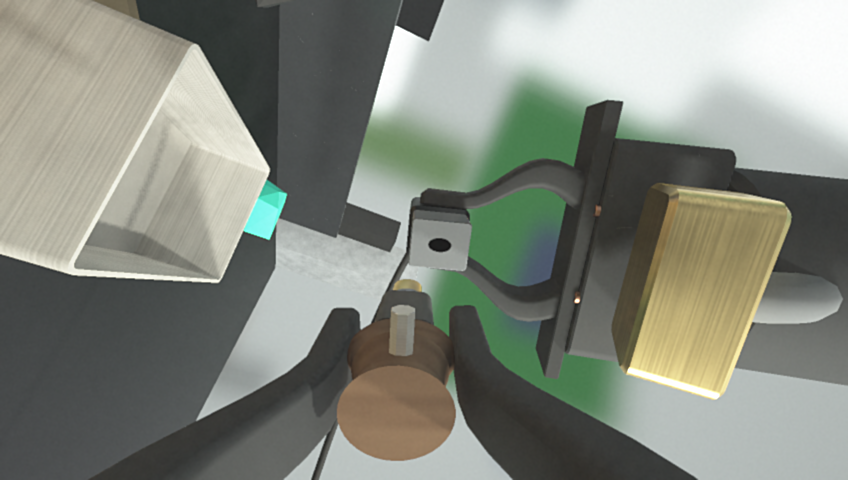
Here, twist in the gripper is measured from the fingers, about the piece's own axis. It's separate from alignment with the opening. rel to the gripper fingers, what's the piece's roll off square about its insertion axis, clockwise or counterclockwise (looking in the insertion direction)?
clockwise

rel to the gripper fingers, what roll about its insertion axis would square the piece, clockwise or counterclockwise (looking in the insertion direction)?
counterclockwise

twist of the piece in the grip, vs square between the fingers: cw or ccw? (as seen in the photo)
cw

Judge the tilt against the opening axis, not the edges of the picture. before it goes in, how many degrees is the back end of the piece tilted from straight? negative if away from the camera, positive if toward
+5°

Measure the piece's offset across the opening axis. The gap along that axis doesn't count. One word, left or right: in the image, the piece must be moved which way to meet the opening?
right

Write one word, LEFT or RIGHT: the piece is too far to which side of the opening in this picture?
LEFT

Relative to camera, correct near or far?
Near
